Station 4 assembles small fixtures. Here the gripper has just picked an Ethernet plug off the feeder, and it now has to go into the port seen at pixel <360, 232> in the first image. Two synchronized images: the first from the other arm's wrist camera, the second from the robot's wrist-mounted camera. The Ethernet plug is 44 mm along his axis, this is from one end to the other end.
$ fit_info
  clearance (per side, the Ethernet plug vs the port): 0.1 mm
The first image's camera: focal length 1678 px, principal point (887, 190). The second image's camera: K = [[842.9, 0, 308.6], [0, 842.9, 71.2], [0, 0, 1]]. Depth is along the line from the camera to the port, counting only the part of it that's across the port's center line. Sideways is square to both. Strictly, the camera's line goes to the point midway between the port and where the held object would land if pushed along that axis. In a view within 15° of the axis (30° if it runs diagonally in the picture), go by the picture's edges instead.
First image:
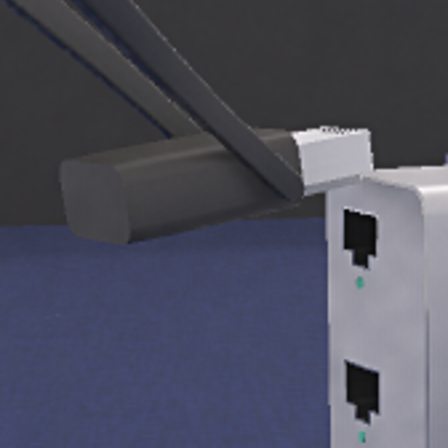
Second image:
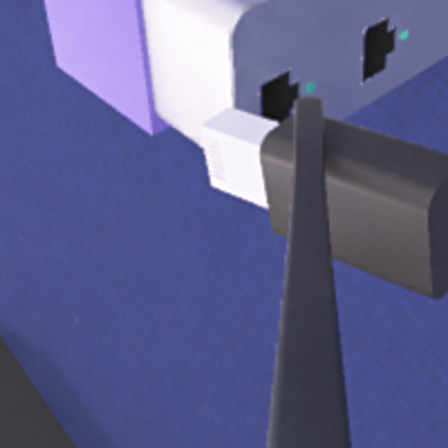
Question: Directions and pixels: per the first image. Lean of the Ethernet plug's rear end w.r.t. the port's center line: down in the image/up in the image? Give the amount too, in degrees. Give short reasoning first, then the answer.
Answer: Leading end at (350, 148)
30 mm back along its center line: (182, 183)
If it were straight, that would be at (165, 157)
The difference has a component of 27.6 px down in the image
At about 6.62 px/mm, that's 27.6 / 6.62 = 4.2 mm
Its rear end leans asin(4.2 / 30) = 8° that way, so its leading end points up in the image
Answer: 8 degrees down
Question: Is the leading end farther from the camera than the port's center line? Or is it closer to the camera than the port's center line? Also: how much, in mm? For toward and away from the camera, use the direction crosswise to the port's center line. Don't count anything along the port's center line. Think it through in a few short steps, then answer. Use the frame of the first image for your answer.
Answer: The first image: leading end at (350, 148), port at (360, 232)
The second image: leading end at (218, 145), port at (276, 105)
Let g be the gap along the axis, d the offset away from the first image's camera, and s the offset downward in the first image
s ≈ -14.0 mm
In the first image it looks 0.4 mm out along the axis: 0.9 g + 0.44 d + 0.01 s = 0.4
In the second image it looks 10.5 mm across the axis (down is positive): 0.58 d - 0.81 s = 10.5
Solving: g = 1.3 mm, d = -1.4 mm
Answer: 1.4 mm closer
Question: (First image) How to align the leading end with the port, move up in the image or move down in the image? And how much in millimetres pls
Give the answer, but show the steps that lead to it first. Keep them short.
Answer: Leading end at (350, 148), port at (360, 232)
Gap along the axis ≈ 1.4 mm
Pushed straight in, it lands at (358, 148)
Its miss has a component of 84.7 px up in the image
Scale that way ≈ 6.05 px/mm
Offset = 84.7 / 6.05 = 14.0 mm
Answer: 14.0 mm down
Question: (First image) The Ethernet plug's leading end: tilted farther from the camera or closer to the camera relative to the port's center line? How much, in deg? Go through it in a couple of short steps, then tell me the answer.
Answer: If it were straight, the Ethernet plug would be seen about 64° from end-on
It's seen about 56° from end-on
Its rear end leans 64 - 56 = 8° closer to the camera, so its leading end points farther from the camera
Answer: 8 degrees farther
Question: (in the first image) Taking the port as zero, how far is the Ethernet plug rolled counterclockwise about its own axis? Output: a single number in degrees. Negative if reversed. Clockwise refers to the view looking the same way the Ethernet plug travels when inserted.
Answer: 0
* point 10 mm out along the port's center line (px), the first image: (302, 237)
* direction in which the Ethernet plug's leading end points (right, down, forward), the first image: [0.60, -0.20, 0.78]
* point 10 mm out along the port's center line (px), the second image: (316, 130)
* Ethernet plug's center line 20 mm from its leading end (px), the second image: (313, 180)
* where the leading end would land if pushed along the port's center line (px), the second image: (213, 142)
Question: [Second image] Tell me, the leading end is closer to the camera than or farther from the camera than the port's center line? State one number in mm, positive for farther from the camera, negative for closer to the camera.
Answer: -8.9
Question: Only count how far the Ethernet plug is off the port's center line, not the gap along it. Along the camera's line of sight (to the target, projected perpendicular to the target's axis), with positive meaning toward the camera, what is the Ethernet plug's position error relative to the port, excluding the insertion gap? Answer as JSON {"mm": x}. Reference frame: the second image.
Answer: {"mm": 8.9}
